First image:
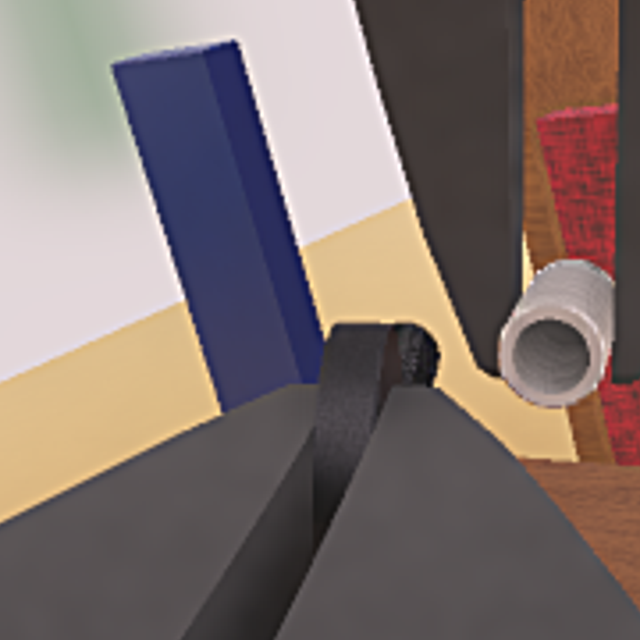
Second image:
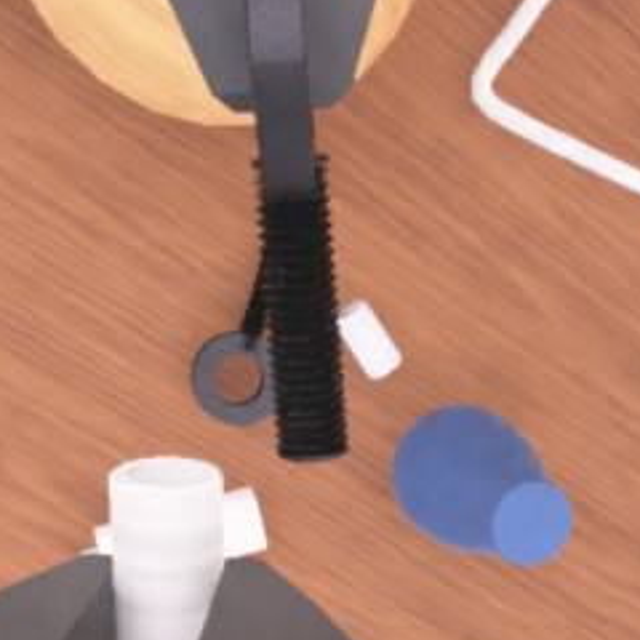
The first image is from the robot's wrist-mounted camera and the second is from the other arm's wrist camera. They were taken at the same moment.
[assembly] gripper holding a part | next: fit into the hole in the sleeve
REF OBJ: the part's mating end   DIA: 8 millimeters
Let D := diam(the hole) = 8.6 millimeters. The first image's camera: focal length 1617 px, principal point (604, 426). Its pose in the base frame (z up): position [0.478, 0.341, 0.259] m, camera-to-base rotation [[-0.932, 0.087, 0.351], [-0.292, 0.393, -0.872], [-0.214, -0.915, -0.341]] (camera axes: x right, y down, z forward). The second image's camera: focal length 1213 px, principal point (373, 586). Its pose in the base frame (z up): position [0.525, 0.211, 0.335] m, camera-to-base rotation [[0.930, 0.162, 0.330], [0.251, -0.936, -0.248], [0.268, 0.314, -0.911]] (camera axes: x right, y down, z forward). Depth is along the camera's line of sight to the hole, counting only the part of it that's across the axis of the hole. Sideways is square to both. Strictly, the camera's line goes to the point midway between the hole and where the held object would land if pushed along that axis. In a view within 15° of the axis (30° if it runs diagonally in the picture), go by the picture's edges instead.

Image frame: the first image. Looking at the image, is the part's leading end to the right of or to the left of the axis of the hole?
Left
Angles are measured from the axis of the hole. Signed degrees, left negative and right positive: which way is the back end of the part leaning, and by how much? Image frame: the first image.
+5°
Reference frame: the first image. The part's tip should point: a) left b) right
b
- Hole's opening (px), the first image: (551, 356)
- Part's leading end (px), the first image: (405, 355)
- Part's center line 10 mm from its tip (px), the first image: (395, 380)
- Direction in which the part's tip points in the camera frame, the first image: [-0.02, -0.30, 0.95]
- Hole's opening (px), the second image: (166, 472)
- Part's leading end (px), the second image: (313, 452)
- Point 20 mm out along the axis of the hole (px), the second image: (161, 283)
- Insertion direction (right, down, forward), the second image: [-0.04, 0.92, 0.38]
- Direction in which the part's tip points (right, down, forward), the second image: [0.06, 0.92, 0.38]
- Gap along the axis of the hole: 2.8 mm
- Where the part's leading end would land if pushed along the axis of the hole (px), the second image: (312, 477)
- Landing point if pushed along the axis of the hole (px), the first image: (409, 348)
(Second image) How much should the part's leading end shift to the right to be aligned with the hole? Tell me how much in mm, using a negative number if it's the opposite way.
-15.6
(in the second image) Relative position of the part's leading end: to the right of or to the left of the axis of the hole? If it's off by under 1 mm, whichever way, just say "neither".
Right
